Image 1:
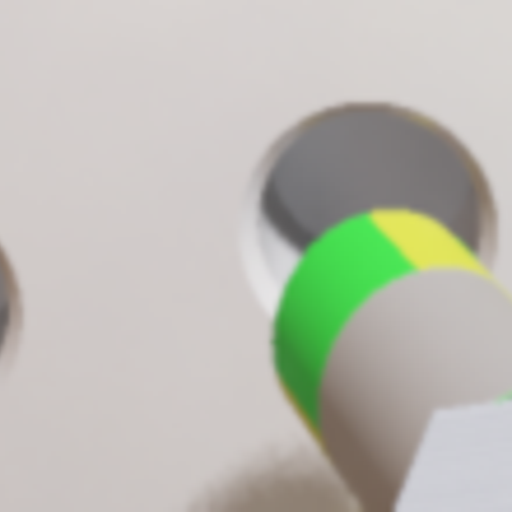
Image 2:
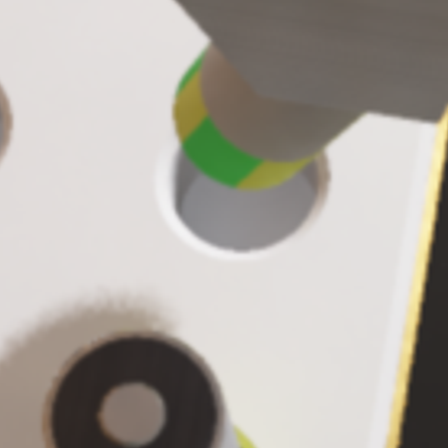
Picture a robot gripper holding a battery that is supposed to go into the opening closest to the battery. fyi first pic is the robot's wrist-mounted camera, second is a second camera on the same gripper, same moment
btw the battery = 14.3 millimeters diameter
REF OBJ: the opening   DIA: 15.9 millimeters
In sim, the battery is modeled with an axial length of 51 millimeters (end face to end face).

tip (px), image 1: (375, 323)
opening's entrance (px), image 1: (368, 231)
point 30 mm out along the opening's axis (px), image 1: (356, 464)
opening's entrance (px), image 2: (242, 176)
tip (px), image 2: (243, 118)
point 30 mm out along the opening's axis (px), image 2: (222, 52)
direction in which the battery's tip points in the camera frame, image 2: [-0.29, 0.22, 0.93]
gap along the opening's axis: 14.6 mm
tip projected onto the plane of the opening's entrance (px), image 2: (251, 173)
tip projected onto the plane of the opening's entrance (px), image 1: (380, 222)
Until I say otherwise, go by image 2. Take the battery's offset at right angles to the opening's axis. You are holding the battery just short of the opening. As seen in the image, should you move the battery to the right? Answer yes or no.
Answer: No
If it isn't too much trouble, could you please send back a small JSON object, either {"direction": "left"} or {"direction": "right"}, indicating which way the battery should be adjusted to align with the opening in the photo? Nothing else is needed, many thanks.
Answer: {"direction": "left"}
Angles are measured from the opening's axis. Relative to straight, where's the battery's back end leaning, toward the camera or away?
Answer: It's leaning toward the camera.
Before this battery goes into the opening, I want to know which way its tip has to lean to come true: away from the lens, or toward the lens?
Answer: Toward the lens
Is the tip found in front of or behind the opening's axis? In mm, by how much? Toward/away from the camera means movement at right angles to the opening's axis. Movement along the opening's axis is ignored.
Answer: 0.2 mm behind
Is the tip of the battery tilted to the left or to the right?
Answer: The tip is tilted to the left.
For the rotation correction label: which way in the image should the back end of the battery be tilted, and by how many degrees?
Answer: Left, 20°
